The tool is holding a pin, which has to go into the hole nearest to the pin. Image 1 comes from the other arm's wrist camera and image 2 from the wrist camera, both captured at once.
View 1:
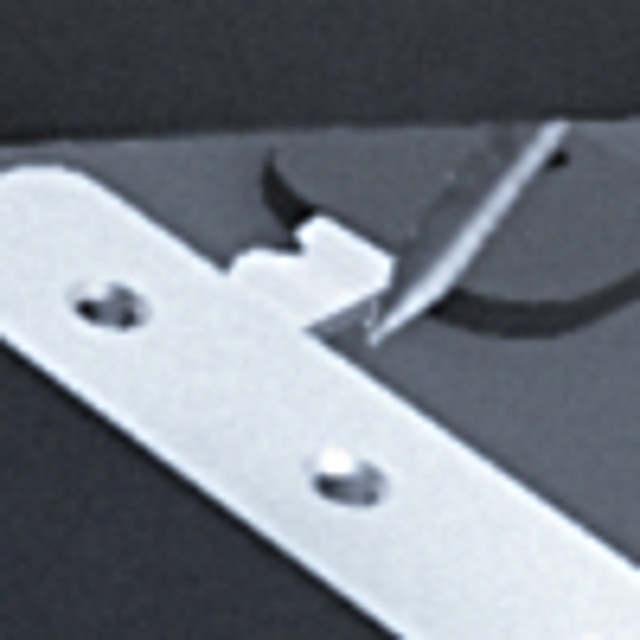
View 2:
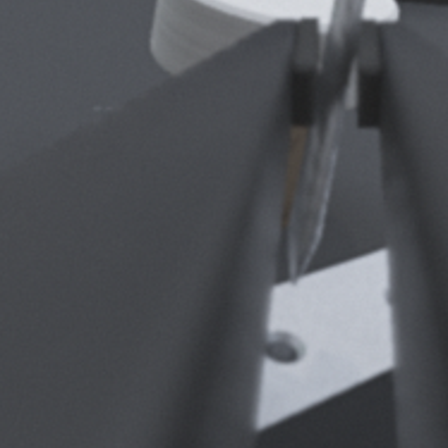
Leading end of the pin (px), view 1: (367, 339)
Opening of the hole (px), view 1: (346, 479)
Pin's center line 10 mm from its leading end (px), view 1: (479, 195)
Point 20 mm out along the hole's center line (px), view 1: (446, 160)
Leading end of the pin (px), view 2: (293, 284)
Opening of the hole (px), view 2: (282, 347)
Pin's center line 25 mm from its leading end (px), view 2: (341, 43)
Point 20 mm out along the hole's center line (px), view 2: (322, 182)
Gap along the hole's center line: 8.5 mm
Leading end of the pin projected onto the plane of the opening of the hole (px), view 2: (277, 353)
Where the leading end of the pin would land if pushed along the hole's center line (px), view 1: (326, 471)
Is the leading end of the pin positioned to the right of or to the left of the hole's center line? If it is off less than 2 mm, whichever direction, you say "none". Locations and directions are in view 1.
none
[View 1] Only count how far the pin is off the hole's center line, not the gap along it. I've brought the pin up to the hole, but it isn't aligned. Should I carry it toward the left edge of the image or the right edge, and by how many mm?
The right edge, 1.1 mm
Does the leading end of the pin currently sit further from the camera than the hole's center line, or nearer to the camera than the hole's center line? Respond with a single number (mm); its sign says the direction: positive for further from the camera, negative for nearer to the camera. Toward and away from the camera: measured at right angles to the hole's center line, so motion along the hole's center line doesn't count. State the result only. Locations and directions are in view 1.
0.2
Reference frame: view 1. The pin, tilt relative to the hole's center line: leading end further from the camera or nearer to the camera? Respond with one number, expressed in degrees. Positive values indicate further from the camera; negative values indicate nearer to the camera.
-6
